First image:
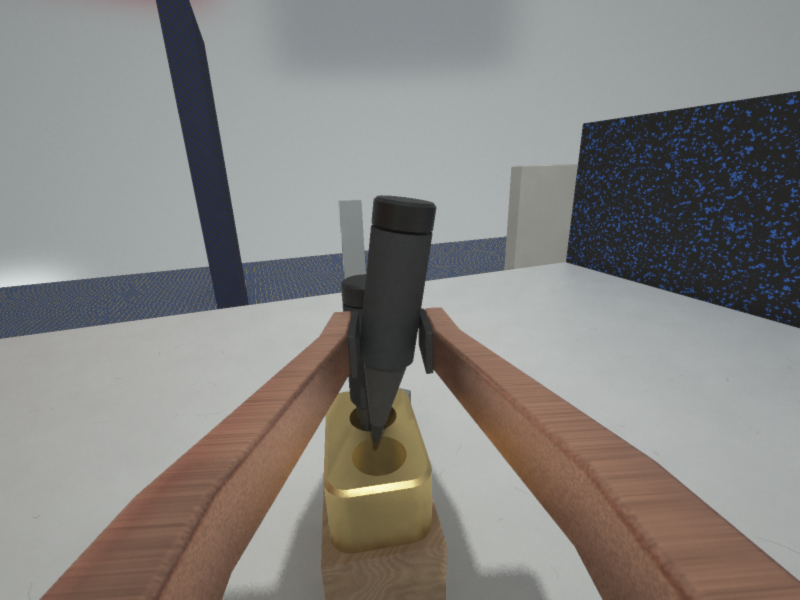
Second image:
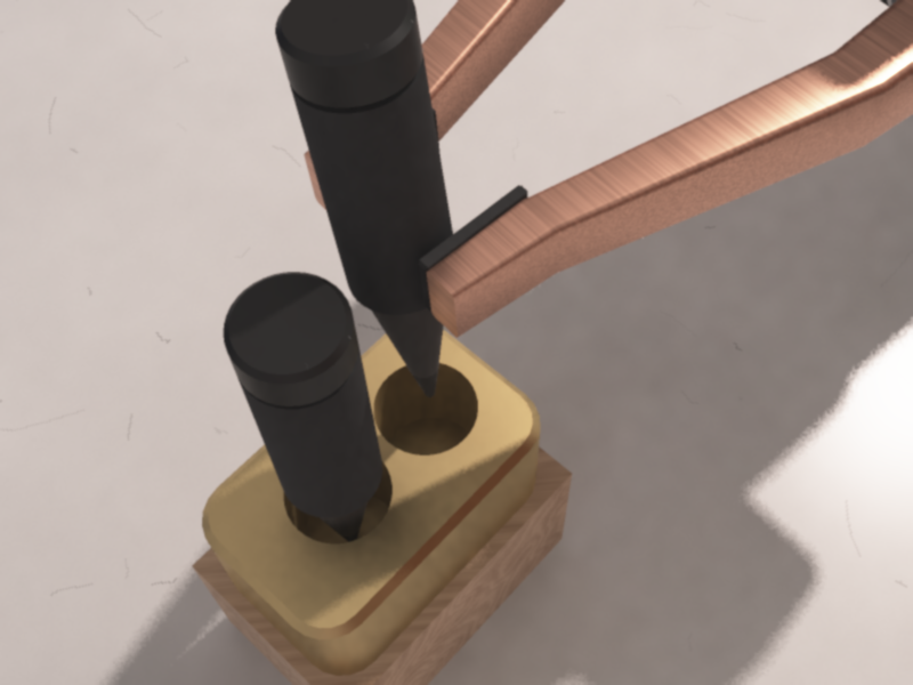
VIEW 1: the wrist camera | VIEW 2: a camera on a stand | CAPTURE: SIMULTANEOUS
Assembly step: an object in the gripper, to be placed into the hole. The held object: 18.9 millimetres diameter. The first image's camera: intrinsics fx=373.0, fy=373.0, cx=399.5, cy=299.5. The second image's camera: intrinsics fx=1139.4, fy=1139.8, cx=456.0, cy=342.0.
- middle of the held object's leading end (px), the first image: [375, 441]
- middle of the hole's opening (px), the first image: [379, 454]
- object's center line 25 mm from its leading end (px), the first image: [382, 384]
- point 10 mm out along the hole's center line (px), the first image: [378, 433]
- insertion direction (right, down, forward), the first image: [0.03, 0.94, 0.33]
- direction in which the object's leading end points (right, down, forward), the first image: [-0.12, 0.93, 0.33]
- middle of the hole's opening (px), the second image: [425, 407]
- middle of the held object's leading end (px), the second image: [430, 393]
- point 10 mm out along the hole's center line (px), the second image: [423, 383]
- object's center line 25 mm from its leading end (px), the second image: [412, 313]
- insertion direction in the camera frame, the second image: [0.03, 0.50, 0.87]
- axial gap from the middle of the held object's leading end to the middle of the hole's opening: 6.9 mm
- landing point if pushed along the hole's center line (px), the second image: [431, 409]
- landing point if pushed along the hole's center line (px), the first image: [376, 456]
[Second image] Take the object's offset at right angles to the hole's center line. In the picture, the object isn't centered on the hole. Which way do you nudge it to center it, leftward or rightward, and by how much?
Leftward, 1.1 mm
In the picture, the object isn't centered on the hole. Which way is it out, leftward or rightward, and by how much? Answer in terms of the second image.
Rightward, 1.1 mm
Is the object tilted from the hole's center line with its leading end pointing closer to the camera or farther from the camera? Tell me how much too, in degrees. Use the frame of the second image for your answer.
7 degrees closer
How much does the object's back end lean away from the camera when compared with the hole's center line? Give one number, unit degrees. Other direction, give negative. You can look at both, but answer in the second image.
7
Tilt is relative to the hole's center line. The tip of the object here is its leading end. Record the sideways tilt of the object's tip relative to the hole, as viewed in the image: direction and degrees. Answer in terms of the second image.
Right, 4°
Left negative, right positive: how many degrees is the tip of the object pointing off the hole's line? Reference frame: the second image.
4°
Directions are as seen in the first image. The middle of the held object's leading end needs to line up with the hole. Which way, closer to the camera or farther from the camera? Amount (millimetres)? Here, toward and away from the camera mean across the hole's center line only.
0.6 mm farther
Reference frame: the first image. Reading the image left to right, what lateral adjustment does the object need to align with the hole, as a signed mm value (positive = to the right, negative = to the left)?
+1.1 mm
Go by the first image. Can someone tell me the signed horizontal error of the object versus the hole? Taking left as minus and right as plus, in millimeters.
-1.1 mm
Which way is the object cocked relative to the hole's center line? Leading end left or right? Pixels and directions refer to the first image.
left
